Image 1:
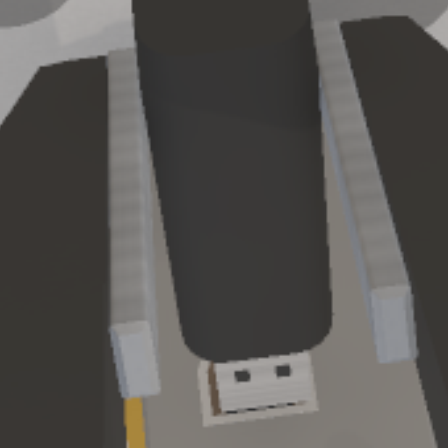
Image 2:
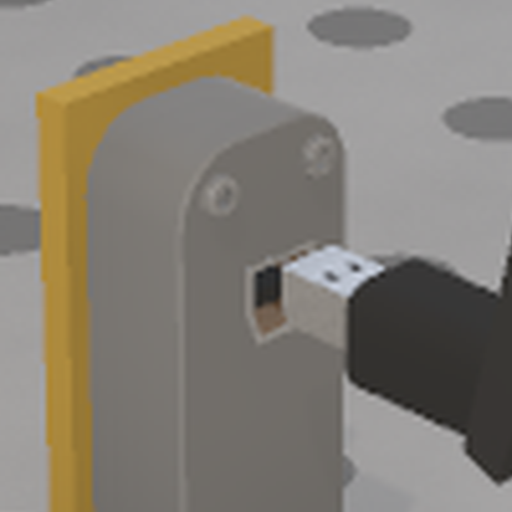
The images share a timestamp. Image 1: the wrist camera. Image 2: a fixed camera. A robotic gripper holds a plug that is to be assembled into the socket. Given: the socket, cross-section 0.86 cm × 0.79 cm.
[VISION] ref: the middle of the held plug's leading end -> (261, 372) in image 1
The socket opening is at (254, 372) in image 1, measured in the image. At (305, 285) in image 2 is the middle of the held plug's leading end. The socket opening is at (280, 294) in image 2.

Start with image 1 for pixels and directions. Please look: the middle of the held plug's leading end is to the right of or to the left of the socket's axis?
right
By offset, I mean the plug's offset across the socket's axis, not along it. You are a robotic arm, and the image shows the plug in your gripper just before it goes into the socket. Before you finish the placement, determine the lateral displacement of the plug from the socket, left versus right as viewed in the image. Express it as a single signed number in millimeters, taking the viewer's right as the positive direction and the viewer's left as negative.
+0.6 mm
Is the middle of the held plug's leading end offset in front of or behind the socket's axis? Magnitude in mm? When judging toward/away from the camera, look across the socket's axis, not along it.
in front, 2.8 mm
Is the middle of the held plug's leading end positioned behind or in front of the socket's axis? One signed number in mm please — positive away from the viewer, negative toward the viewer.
-2.8
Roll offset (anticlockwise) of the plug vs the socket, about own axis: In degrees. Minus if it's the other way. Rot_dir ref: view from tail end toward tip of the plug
0.0
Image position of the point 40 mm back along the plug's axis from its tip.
(229, 83)
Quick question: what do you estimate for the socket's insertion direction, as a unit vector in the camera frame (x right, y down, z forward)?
[0.10, 0.61, 0.78]
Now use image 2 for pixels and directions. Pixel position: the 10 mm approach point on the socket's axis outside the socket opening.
(346, 323)
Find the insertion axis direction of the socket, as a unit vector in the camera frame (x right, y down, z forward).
[-0.73, -0.36, 0.58]
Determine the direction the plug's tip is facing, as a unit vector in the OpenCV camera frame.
[-0.72, -0.37, 0.59]
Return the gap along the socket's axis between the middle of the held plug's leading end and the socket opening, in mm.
4.4 mm
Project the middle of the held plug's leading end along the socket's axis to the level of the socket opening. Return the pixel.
(276, 273)
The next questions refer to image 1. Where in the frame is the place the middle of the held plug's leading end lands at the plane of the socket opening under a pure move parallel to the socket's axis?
(265, 397)
